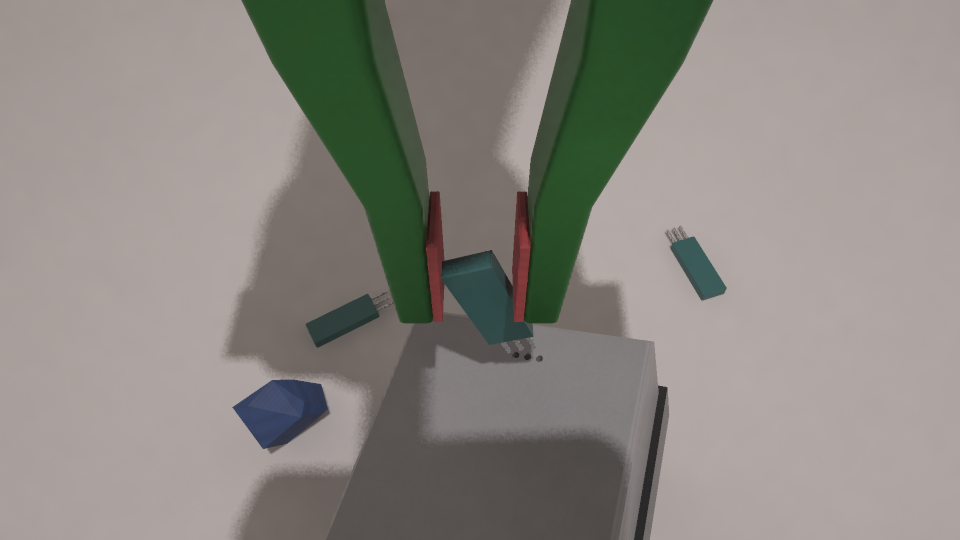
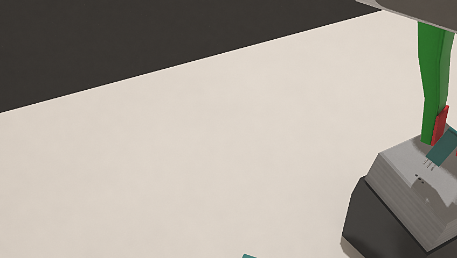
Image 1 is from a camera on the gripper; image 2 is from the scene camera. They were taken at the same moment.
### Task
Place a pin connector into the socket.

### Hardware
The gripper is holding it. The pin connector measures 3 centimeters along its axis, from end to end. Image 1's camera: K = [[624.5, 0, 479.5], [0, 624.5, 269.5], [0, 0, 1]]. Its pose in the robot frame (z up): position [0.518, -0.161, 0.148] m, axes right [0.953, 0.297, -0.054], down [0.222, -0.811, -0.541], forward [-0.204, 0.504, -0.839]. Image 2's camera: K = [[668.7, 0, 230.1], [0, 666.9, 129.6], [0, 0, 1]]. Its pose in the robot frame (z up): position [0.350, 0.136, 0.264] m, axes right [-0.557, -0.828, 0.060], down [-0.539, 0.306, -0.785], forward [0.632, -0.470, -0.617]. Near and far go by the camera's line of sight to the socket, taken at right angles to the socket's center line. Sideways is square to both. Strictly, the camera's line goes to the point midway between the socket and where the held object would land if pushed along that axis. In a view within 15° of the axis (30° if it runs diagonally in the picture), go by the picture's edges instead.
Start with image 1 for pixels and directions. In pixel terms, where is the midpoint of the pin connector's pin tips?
[521, 348]
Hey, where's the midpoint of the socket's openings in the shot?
[527, 356]
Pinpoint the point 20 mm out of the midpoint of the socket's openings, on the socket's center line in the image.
[505, 305]
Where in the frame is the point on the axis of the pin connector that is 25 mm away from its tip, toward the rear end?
[476, 280]
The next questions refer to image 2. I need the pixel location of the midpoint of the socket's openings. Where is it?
[419, 178]
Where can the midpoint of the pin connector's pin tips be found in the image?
[427, 167]
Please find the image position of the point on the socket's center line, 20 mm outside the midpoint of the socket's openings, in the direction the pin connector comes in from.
[434, 155]
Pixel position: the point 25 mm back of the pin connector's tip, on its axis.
[451, 138]
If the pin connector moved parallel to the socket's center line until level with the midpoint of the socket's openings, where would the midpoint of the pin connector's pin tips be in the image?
[421, 175]
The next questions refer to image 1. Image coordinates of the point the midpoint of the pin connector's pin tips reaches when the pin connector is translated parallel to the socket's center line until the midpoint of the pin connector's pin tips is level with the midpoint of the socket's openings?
[529, 367]
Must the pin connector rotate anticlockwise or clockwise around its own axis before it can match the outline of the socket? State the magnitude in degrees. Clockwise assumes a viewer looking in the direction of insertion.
clockwise, 18°
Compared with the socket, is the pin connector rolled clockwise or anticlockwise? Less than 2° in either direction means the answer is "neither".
anticlockwise
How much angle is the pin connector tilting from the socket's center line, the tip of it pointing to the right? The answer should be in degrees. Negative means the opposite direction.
5
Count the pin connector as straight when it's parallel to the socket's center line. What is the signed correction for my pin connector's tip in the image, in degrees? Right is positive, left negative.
-5°
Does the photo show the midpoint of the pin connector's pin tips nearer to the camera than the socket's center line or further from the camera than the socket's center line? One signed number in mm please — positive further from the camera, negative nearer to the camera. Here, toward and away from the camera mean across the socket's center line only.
-2.5
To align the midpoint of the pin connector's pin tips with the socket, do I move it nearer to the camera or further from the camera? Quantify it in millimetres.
further, 2.5 mm
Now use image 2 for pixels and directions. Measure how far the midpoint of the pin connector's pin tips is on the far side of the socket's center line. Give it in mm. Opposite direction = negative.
2.6
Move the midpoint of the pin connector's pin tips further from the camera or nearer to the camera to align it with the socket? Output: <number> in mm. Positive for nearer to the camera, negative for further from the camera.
2.6
